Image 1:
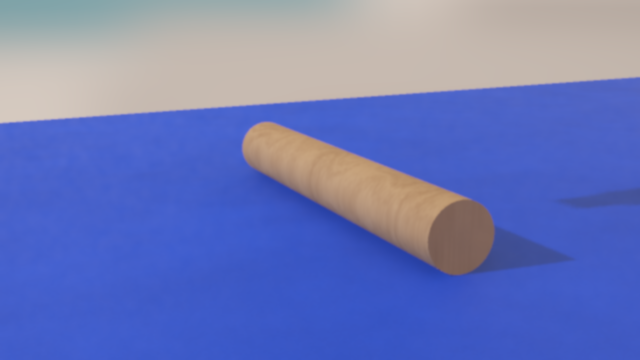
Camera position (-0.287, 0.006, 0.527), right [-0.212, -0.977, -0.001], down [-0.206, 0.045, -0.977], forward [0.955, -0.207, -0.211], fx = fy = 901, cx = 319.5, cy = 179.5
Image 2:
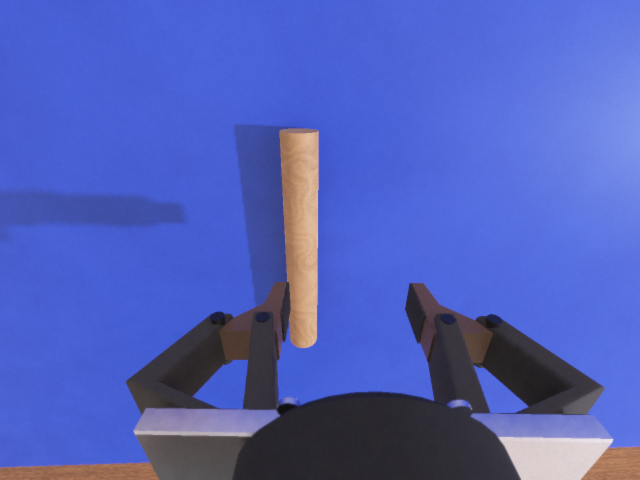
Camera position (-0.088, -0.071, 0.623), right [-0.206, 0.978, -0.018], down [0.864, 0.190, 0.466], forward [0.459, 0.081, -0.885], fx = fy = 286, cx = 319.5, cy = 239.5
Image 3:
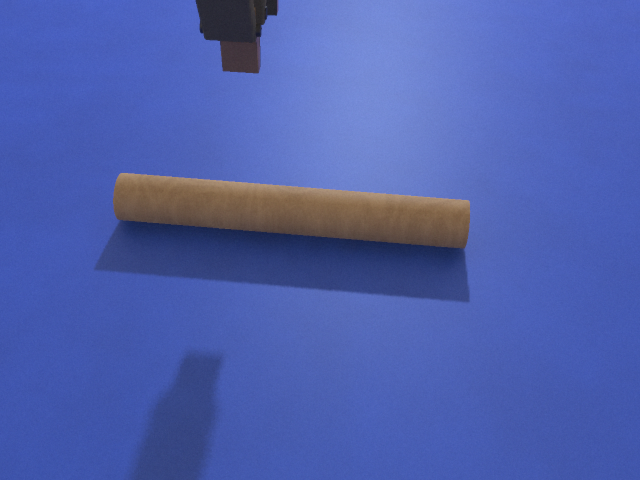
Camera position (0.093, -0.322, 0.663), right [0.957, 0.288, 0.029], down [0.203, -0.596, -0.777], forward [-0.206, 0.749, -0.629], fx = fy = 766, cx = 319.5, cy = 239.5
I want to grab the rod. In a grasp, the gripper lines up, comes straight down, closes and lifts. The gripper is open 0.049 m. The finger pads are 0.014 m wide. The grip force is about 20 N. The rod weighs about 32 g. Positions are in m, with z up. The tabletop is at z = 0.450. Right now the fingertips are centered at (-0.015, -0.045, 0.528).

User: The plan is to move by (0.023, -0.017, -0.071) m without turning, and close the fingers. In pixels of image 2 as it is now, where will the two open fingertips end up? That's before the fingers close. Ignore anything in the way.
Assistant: (271, 250) and (344, 250)

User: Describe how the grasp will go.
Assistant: It's held firmly, and lifts cleanly.

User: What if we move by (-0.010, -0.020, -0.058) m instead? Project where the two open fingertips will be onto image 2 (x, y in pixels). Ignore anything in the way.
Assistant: (269, 211) and (353, 212)

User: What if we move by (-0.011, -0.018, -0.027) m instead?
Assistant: (262, 235) and (364, 235)

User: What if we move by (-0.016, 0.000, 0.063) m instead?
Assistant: (268, 432) and (512, 436)

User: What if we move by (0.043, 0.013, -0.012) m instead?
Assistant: (303, 348) and (396, 349)
